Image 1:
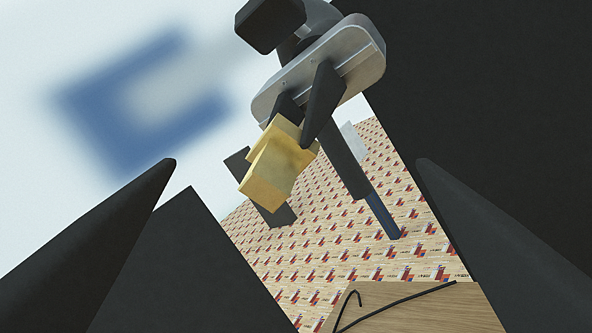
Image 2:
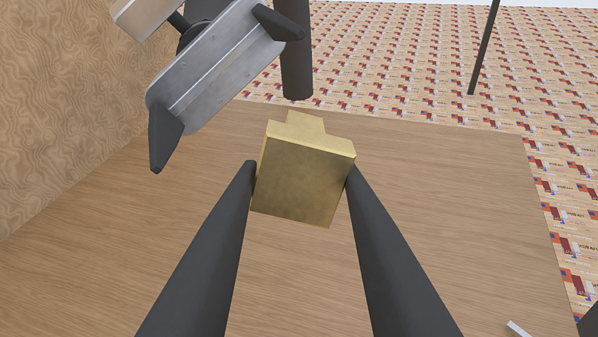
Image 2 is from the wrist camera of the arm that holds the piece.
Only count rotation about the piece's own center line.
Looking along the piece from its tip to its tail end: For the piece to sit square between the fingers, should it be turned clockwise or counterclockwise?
Clockwise

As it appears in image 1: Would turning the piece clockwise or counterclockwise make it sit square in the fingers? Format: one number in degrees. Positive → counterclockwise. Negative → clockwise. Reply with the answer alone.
-15
